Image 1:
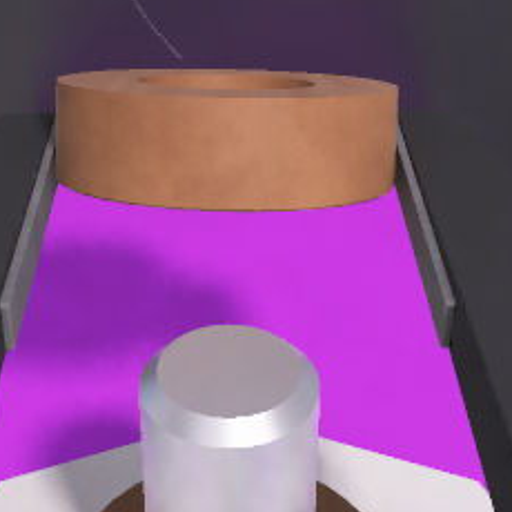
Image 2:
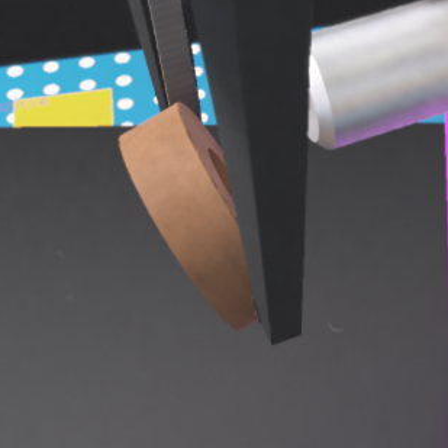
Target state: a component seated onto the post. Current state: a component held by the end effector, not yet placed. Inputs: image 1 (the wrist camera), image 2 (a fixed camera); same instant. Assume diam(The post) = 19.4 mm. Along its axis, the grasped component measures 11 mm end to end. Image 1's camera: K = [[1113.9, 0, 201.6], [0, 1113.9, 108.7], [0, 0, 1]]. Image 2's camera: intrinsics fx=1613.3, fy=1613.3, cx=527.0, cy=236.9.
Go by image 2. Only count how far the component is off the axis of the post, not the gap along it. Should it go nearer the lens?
Yes
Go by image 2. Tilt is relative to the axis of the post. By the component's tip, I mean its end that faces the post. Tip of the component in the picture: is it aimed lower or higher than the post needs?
higher
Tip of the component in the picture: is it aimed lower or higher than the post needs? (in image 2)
higher
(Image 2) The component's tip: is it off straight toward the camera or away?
Toward, by 15.3°.
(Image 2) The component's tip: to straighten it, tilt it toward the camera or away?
Away, by 15.3°.
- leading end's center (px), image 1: [224, 179]
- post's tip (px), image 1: [228, 368]
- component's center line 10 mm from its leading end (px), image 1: [226, 93]
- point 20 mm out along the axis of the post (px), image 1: [227, 206]
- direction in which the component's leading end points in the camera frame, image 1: [-0.02, 0.99, 0.11]
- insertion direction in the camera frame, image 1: [0.02, 0.90, 0.44]
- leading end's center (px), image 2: [240, 199]
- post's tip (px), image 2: [301, 97]
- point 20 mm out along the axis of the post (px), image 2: [184, 133]
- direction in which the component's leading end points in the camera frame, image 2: [0.86, -0.51, 0.03]
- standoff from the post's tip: 13 mm
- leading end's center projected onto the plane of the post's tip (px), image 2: [311, 176]
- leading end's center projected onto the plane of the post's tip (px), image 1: [225, 272]
